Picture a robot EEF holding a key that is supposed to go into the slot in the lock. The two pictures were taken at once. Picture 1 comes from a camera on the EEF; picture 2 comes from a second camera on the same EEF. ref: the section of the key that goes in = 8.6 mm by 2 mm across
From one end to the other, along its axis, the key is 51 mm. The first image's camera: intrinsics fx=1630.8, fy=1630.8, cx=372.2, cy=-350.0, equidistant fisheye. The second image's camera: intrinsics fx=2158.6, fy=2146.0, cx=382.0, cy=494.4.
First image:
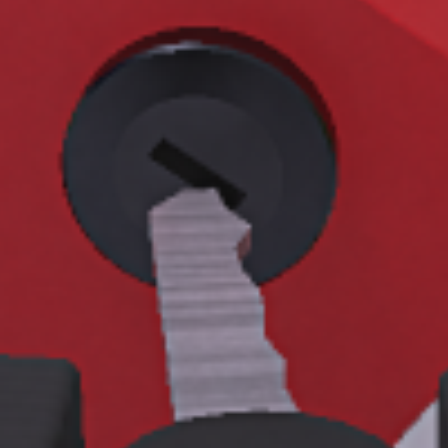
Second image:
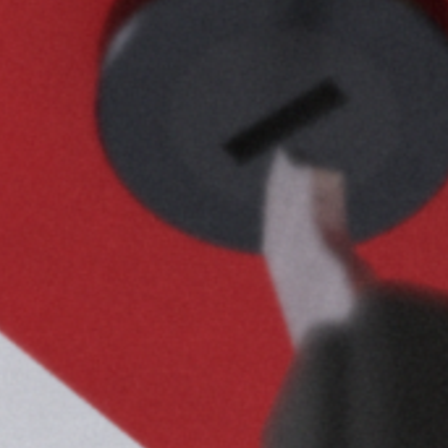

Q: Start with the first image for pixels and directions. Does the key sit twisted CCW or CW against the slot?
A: It sits twisted 35° CCW.
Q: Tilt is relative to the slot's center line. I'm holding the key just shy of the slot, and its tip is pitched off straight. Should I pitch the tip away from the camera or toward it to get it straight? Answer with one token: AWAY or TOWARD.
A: AWAY
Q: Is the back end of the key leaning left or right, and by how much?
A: Right, 12°
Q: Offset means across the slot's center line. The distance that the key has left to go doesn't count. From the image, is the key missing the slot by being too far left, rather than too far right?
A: No
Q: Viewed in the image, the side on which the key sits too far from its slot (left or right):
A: Right
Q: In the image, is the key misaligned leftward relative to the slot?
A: No
